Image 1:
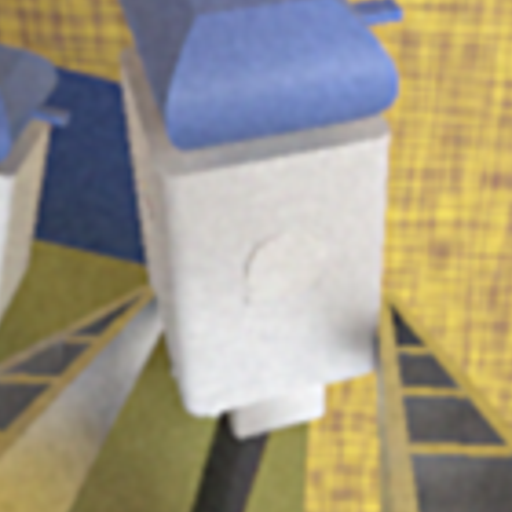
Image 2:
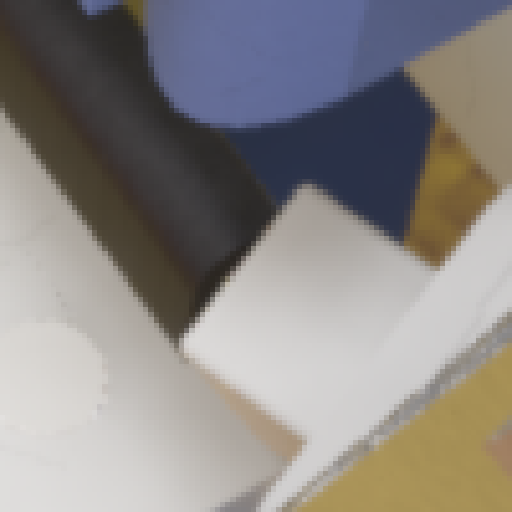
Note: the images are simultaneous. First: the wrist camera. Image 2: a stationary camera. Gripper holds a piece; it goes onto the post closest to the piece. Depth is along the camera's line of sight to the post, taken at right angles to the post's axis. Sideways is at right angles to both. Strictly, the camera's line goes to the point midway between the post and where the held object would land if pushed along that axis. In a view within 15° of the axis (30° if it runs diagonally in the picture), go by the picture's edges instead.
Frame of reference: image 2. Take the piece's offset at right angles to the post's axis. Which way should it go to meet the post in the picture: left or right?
Left
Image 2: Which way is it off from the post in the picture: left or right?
Right
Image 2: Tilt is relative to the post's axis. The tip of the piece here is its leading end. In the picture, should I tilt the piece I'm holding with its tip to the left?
No
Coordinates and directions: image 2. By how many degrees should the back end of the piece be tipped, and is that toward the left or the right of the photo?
17°, toward the left.
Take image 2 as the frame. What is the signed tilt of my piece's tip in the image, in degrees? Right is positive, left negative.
-17°
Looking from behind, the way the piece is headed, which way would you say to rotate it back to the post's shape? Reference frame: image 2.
Clockwise.
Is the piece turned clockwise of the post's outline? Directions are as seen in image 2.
No.
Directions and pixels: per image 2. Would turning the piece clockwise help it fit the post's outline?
Yes.
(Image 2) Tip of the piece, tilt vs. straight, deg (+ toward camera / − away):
-4°
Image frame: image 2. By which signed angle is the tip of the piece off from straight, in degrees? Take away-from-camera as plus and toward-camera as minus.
+4°
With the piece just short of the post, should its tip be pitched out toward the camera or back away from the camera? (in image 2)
Out toward the camera
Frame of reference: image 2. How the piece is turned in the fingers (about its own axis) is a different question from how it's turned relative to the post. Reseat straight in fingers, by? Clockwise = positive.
+21°
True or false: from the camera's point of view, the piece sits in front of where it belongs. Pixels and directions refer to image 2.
True
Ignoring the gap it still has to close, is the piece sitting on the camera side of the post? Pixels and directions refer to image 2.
Yes
